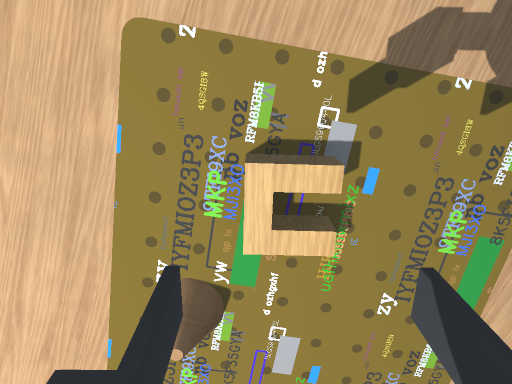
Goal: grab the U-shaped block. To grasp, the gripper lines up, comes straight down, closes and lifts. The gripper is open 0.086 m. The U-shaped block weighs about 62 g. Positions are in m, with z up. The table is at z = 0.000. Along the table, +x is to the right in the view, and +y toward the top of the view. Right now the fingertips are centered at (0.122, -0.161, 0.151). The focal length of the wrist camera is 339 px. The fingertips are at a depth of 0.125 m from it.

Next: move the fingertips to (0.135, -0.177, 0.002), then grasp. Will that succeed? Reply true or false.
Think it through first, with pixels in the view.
Open fingertips: (236, 197) and (343, 198)
Their height above the table: 0.002 m
Way in: clear.
The fingers overlap it by 0.028 m from their tips.
Width at the pads: 0.020 m
Once gripped, the pads press on it head-on.
Weight: about 62 g
Center of mass: (283, 204), 0.020 m horizontally from the middle of where it's gripped
The pads can hold that.
Answer: true

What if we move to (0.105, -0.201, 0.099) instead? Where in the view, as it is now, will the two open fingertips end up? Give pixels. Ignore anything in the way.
(174, 296) and (329, 297)
